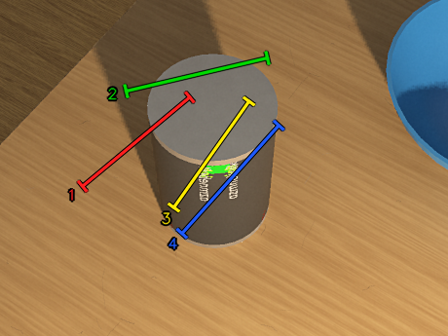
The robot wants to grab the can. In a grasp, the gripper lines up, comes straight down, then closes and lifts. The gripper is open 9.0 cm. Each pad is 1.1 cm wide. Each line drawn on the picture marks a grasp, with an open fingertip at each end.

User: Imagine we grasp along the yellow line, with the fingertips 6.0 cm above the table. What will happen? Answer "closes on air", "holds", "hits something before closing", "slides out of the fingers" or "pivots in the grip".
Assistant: holds
